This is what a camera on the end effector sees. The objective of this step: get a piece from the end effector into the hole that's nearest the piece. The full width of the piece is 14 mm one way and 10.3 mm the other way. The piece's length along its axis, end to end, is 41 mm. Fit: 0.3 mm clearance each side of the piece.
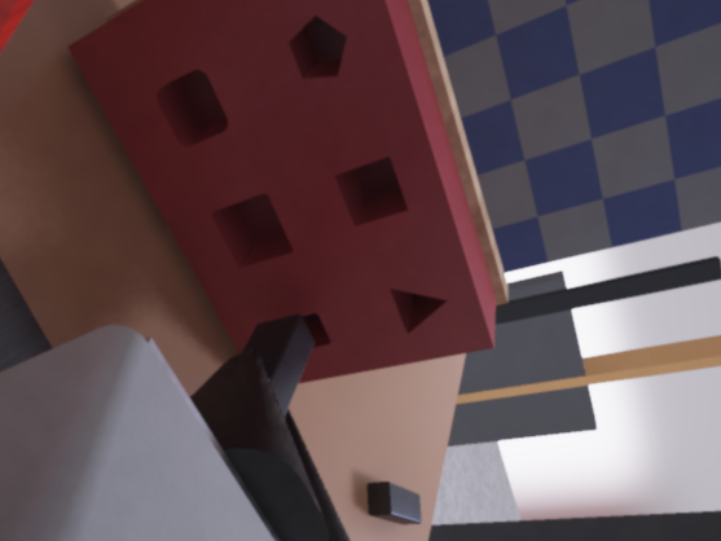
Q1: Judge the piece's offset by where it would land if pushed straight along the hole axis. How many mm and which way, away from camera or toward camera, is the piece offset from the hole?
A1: 4 mm toward the camera.
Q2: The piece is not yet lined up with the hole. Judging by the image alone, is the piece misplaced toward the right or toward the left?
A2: Toward the left
